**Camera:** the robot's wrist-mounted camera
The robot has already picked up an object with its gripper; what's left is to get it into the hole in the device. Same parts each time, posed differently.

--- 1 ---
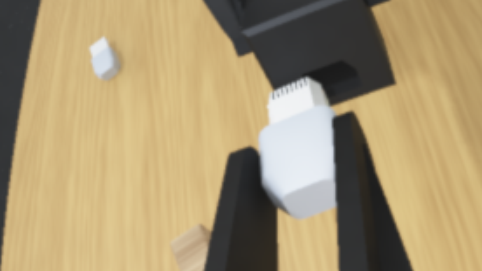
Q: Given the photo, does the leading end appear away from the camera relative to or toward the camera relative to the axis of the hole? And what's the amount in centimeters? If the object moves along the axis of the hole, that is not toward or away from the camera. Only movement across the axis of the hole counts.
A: Away, 0.4 cm
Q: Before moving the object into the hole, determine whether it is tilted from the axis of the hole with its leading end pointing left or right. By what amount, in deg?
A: Left, 5°
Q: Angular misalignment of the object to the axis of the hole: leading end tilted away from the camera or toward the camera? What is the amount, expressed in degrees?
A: Away, 2°
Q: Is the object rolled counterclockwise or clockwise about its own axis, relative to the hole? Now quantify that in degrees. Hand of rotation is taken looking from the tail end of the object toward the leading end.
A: 0°
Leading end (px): [295, 97]
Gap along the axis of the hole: 0.1 cm

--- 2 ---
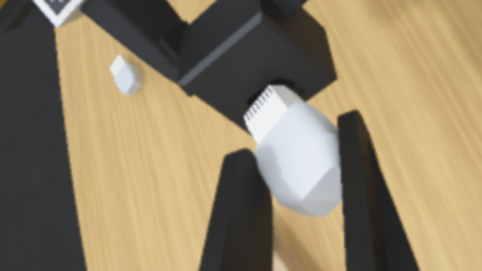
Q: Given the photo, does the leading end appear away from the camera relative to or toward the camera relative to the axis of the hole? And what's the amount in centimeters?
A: Toward, 0.1 cm
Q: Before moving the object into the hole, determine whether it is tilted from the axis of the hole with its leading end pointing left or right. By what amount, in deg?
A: Left, 16°
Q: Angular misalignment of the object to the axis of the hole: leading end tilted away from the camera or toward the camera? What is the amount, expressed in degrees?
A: Away, 13°
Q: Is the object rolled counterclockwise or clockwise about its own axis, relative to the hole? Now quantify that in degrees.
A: Counterclockwise, 3°
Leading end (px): [268, 108]
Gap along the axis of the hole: 0.5 cm

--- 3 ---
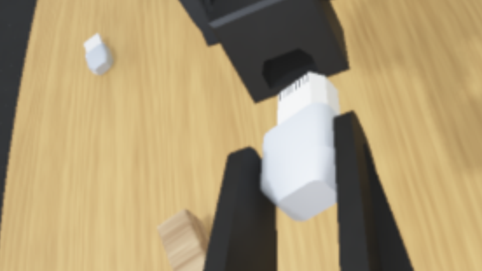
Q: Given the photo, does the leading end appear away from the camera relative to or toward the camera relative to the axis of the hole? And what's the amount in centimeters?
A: Toward, 0.2 cm
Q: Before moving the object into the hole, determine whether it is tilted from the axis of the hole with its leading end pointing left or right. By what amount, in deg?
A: 0°
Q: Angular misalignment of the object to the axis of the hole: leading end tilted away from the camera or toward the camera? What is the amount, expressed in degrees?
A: 0°
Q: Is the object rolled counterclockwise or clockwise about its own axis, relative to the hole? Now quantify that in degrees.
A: Counterclockwise, 17°
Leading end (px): [304, 93]
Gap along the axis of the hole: 1.6 cm

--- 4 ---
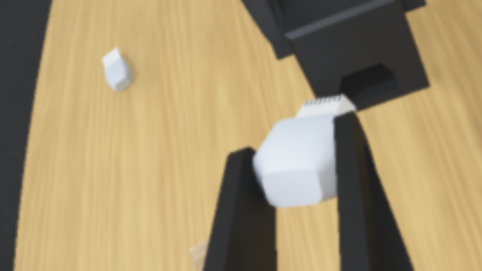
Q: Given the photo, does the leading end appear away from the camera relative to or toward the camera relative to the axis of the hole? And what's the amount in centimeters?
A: Away, 0.3 cm
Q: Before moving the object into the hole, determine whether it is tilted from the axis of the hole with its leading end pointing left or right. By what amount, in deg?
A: Right, 12°
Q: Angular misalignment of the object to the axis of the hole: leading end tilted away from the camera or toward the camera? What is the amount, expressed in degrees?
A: Away, 13°
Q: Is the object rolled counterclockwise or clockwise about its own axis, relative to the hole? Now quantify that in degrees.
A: Clockwise, 8°
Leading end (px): [328, 113]
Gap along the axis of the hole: 0.5 cm

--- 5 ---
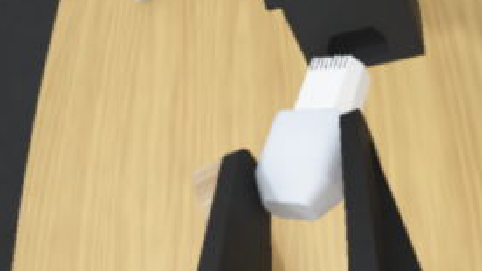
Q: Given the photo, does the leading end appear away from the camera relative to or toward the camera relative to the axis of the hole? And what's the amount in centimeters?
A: Away, 0.3 cm
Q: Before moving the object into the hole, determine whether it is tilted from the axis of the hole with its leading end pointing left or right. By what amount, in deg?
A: Right, 12°
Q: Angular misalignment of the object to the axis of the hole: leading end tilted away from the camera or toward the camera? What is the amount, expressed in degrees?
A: Toward, 14°
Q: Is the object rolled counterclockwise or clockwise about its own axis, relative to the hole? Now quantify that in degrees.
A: Counterclockwise, 3°
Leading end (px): [338, 68]
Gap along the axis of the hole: 0.5 cm

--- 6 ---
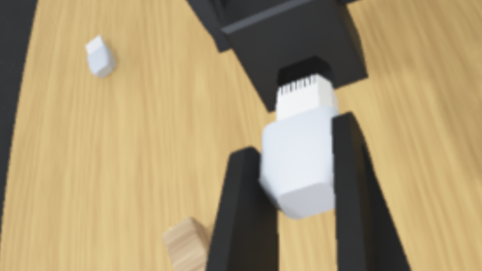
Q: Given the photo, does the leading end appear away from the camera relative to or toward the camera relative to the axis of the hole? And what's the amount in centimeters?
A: 0.0 cm
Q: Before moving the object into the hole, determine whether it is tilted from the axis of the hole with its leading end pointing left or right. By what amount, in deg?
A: 0°
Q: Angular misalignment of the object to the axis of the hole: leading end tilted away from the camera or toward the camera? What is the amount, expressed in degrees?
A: 0°
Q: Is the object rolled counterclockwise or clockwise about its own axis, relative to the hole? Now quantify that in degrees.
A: 0°
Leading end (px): [304, 93]
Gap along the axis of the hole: 0.8 cm

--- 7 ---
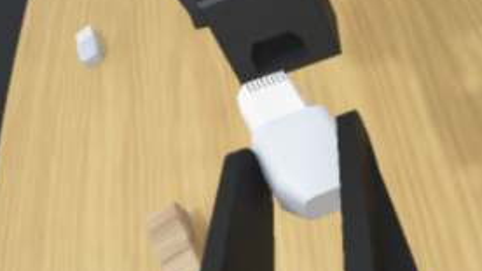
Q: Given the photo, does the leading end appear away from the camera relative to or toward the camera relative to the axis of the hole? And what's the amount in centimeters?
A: Away, 0.3 cm
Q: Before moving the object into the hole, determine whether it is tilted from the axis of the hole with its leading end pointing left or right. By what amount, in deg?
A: Left, 22°
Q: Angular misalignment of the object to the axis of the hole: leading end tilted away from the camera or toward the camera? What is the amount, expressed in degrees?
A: Toward, 5°
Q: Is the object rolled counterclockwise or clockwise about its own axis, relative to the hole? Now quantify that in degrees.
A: Clockwise, 15°
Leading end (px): [264, 89]
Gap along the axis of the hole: 1.5 cm

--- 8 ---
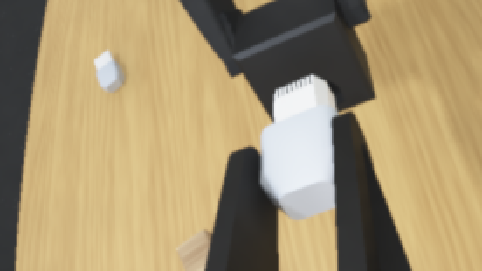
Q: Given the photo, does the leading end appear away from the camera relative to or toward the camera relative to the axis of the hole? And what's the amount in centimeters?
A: Toward, 0.8 cm
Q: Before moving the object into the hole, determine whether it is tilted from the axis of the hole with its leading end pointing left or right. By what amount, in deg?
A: Left, 1°
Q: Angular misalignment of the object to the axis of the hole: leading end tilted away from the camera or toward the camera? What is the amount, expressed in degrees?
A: 0°
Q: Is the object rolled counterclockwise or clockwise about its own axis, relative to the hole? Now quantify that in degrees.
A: Counterclockwise, 1°
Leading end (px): [301, 94]
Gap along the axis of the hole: 0.9 cm
